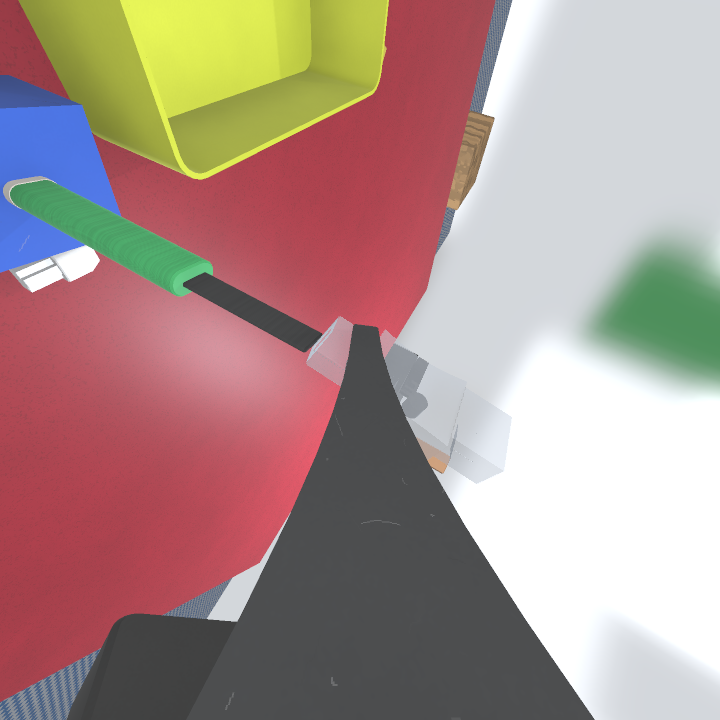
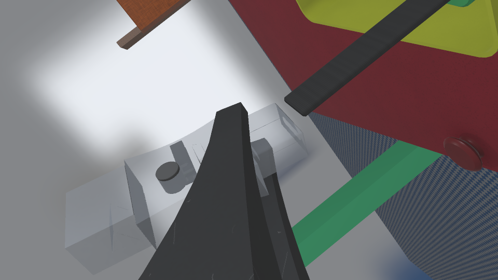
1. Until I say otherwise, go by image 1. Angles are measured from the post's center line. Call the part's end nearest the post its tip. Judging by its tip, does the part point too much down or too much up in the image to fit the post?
up
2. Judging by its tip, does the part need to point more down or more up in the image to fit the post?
down
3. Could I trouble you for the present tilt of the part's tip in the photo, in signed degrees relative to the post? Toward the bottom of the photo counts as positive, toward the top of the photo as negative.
-5°
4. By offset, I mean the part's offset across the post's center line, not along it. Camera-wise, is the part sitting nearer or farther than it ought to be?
nearer
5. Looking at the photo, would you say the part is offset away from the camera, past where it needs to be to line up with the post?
No
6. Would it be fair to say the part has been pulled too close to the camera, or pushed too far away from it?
pulled
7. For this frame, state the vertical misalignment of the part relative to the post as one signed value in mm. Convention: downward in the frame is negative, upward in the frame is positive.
+2.0 mm
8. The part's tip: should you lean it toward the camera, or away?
away
